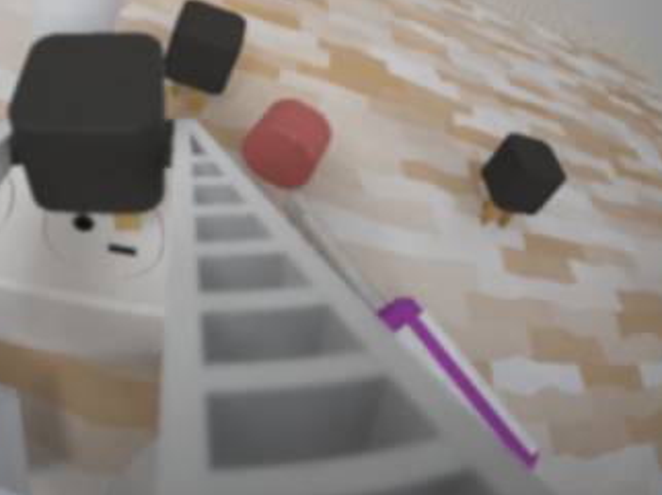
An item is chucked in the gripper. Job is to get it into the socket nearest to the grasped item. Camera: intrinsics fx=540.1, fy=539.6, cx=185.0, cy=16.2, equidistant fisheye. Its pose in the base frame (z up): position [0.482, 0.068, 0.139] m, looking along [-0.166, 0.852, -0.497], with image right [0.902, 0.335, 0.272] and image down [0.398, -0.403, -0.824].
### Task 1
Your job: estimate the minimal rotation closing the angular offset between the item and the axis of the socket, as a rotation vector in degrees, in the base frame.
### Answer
[-7, 15, 0]
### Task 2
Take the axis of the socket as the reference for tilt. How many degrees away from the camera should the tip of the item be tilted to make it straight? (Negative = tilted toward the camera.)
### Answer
-3°
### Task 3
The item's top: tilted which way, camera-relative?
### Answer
Toward the camera.
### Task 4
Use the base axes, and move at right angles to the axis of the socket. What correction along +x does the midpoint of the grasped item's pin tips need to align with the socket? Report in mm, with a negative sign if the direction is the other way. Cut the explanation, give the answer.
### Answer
0.0
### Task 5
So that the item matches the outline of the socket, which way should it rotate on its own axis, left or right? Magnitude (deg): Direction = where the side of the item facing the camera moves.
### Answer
0°
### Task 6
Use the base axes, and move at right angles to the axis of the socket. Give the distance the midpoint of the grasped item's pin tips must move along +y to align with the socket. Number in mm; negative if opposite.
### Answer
0.8
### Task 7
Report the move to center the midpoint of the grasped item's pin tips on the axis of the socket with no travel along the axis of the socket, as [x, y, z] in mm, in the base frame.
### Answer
[0.0, 0.8, 0.0]
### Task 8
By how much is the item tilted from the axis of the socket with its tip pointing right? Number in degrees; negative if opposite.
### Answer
16
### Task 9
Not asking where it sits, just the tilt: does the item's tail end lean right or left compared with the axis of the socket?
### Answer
Left
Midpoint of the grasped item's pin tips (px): (110, 208)
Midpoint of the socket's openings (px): (105, 227)
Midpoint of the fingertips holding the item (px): (100, 131)
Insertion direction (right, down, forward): [-0.27, 0.82, 0.50]
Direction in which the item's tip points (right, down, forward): [0.01, 0.85, 0.53]
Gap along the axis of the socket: 9.4 mm
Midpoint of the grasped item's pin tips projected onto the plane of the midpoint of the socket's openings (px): (103, 229)
